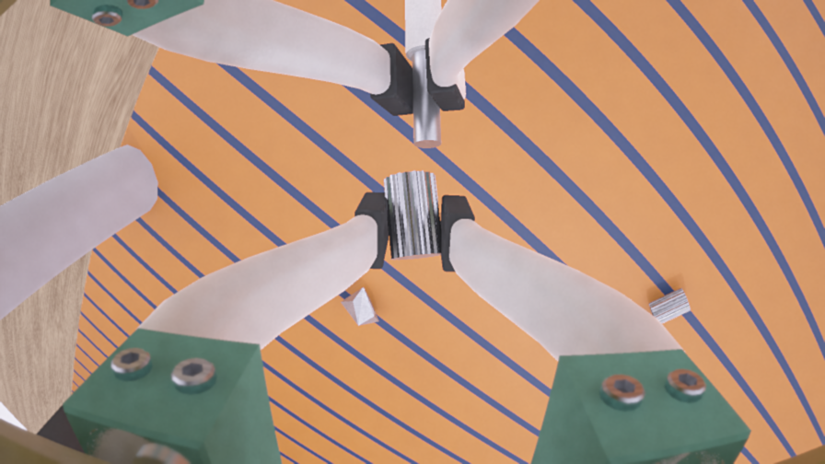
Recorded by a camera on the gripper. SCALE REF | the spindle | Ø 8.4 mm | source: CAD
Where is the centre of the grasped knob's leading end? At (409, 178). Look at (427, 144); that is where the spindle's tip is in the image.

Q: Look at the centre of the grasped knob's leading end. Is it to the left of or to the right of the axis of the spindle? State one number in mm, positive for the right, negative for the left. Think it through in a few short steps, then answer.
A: Leading end at (409, 178), spindle at (427, 144)
Gap along the axis ≈ 10.7 mm
Pushed straight on, it lands at (408, 144)
Its miss has a component of 18.8 px to the left
Scale that way ≈ 3.3 px/mm
Offset = 18.8 / 3.3 = 5.7 mm
Answer: -5.7

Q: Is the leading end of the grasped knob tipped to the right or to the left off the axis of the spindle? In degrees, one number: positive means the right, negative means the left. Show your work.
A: Leading end at (409, 178)
20 mm back along its center line: (416, 244)
If it were straight, that would be at (410, 245)
The difference has a component of 5.7 px to the right
At about 3.44 px/mm, that's 5.7 / 3.44 = 1.7 mm
Its tail end leans asin(1.7 / 20) = 5° that way, so its leading end points to the left
Answer: -5

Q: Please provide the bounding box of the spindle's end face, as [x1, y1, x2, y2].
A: [413, 139, 441, 148]

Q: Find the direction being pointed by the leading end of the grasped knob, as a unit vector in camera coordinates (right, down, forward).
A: [-0.10, -0.99, 0.13]
